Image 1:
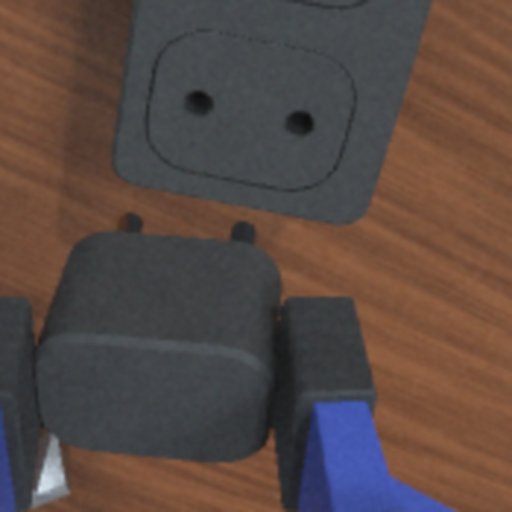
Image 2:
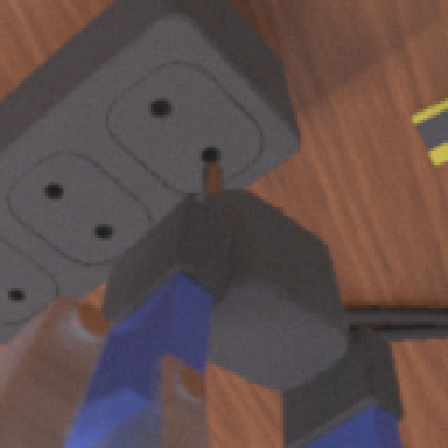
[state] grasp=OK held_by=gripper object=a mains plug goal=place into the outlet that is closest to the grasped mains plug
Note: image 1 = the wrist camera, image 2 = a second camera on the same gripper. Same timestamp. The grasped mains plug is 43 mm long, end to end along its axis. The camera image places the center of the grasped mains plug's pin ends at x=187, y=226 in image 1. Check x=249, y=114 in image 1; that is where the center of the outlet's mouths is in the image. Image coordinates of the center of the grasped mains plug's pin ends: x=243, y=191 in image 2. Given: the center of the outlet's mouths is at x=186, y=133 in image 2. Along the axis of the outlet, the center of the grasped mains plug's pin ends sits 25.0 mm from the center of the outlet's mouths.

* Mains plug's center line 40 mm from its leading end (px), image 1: x=153, y=390
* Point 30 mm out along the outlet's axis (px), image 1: x=240, y=202
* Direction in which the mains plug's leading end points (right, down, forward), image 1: [0.14, -0.54, 0.83]
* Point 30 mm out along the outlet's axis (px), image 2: x=188, y=209
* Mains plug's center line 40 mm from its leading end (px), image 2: x=262, y=329
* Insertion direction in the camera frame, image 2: [-0.09, -0.62, 0.78]
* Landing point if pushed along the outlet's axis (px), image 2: x=236, y=129
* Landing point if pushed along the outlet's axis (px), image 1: x=200, y=151
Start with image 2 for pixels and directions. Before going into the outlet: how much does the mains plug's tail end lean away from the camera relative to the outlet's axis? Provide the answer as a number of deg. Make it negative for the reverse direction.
0
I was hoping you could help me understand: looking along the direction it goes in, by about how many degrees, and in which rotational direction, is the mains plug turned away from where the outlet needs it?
9° counterclockwise
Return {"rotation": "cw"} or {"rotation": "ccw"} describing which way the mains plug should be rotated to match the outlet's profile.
{"rotation": "cw"}
